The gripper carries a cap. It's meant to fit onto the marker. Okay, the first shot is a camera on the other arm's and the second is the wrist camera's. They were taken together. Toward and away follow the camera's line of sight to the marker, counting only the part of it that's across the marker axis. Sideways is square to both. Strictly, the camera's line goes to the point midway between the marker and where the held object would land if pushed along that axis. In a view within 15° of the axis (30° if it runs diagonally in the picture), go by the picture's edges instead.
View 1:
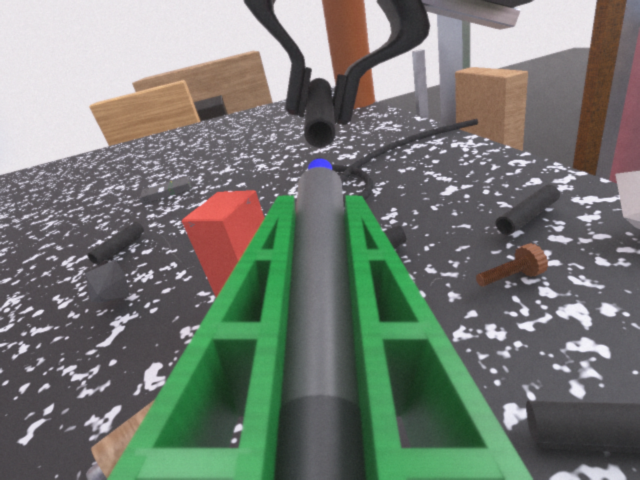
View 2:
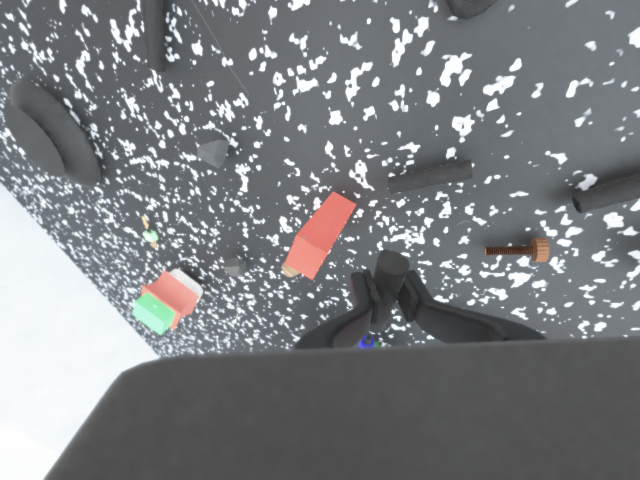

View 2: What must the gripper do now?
It's lined up and straight, so push it straight on.
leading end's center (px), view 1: [319, 133]
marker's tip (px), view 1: [320, 160]
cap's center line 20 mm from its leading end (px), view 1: [319, 111]
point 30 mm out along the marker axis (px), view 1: [320, 119]
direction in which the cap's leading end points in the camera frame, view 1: [0.01, 0.64, -0.77]
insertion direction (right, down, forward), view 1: [0.00, 0.66, -0.75]
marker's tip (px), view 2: [368, 337]
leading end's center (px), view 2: [374, 322]
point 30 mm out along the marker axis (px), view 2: [378, 310]
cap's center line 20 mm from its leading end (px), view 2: [381, 299]
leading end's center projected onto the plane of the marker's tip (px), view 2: [368, 337]
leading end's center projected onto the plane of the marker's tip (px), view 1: [319, 160]
